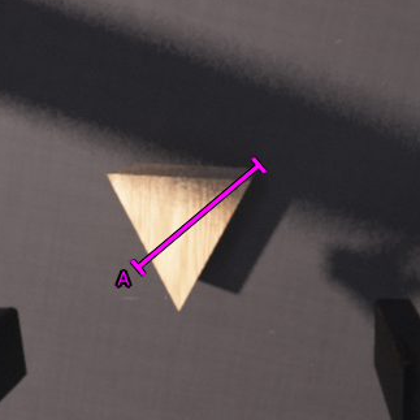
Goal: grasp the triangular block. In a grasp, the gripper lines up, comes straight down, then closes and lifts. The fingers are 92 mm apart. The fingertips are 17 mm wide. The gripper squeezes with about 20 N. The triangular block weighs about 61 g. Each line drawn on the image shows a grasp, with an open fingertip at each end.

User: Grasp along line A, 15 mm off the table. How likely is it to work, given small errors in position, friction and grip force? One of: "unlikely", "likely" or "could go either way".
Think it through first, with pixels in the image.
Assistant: Open fingertips: (137, 267) and (258, 165)
Way in: clear.
The fingers overlap it by 25 mm from their tips.
Width at the pads: 68 mm
Once gripped, the pads press on it about 10° from head-on.
Weight: about 61 g
Center of mass: (188, 213), 12 mm horizontally from the middle of where it's gripped
The pads can hold that.
Answer: likely
